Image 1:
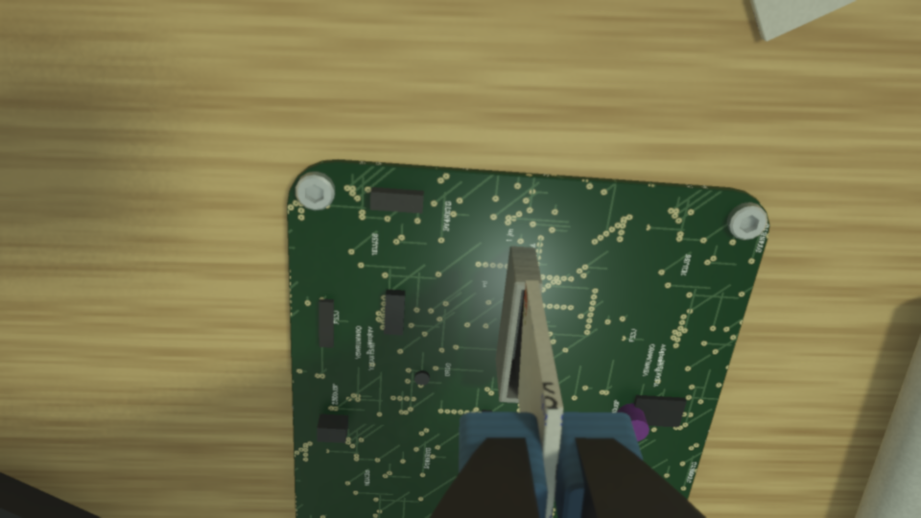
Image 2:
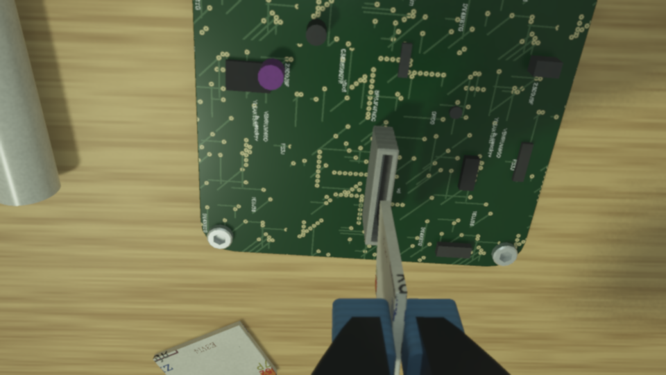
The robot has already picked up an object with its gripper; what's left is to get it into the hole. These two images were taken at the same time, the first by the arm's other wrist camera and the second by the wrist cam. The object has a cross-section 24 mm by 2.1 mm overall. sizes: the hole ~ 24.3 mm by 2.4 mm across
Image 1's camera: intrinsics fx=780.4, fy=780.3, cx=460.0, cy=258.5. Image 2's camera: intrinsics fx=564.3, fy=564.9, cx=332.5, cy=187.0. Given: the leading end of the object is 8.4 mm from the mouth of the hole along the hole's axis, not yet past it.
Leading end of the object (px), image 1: (527,340)
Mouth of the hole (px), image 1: (520,346)
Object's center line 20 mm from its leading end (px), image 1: (539,419)
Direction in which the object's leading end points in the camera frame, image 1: [-0.01, -0.48, 0.88]
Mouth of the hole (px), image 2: (381,200)
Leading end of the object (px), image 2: (381,244)
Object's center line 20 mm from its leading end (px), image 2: (390,301)
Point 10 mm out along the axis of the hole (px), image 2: (385,222)
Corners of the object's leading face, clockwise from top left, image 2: (380,200), (389,200), (383,285), (374,285)
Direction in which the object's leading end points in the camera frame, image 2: [-0.01, -0.48, 0.88]
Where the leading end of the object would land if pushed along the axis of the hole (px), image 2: (378,225)
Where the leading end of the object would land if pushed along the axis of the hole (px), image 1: (523,313)
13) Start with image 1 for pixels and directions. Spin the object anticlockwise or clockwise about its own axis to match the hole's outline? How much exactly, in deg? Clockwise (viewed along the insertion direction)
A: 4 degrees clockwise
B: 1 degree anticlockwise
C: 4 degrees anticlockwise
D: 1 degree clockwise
A
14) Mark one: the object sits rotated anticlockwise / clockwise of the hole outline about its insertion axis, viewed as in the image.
anticlockwise
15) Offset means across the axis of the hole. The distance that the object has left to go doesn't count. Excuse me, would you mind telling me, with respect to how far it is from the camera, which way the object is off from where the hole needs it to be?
Too near the camera
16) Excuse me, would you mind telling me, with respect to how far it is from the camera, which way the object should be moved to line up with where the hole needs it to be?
Farther from the camera
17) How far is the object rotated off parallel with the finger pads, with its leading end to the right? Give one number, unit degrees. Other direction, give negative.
0
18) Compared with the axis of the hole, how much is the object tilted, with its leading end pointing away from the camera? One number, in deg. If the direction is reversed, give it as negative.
0
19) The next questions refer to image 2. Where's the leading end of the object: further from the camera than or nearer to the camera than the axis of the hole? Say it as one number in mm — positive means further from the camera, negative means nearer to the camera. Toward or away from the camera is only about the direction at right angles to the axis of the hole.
6.9
